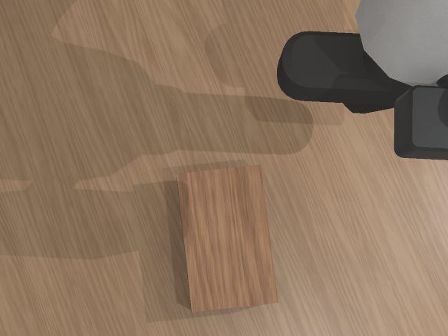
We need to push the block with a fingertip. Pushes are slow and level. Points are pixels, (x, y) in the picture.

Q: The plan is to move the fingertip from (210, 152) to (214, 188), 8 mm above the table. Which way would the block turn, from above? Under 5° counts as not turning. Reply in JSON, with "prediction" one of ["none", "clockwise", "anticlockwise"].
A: {"prediction": "none"}
